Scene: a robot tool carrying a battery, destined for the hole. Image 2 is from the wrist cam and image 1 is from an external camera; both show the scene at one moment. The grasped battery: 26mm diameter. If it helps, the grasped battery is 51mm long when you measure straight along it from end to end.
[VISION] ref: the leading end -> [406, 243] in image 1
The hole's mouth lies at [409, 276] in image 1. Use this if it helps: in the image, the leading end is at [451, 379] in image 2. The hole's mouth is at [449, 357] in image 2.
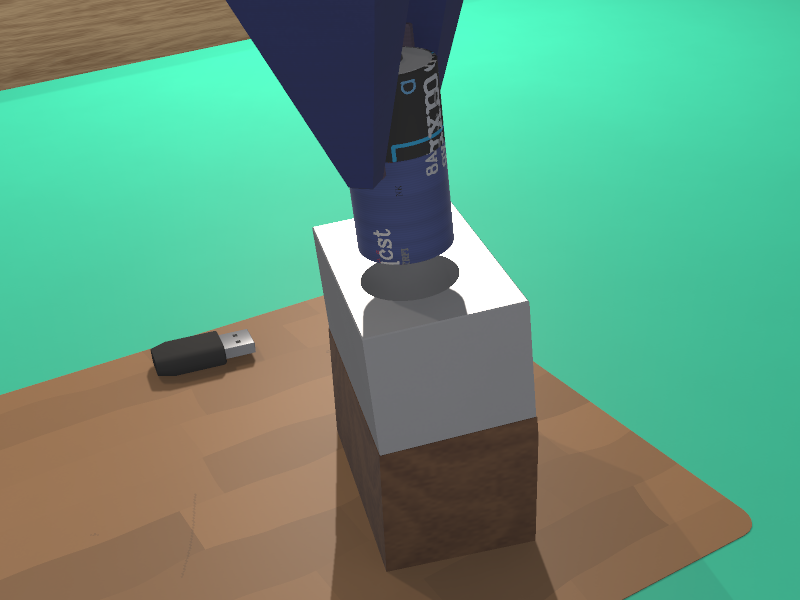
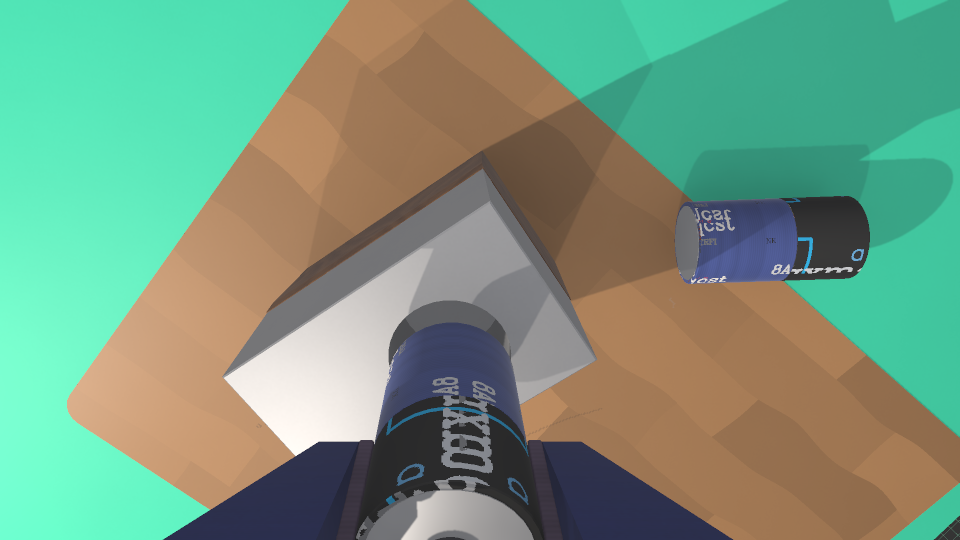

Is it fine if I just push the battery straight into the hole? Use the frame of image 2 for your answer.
Yes. It's lined up and straight, so slide it straight in.
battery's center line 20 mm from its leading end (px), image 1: [398, 174]
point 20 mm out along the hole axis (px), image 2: [449, 404]
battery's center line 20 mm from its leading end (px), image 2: [451, 434]
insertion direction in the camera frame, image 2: [-0.03, -0.34, 0.94]
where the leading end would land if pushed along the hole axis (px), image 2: [451, 356]
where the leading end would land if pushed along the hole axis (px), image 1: [410, 276]
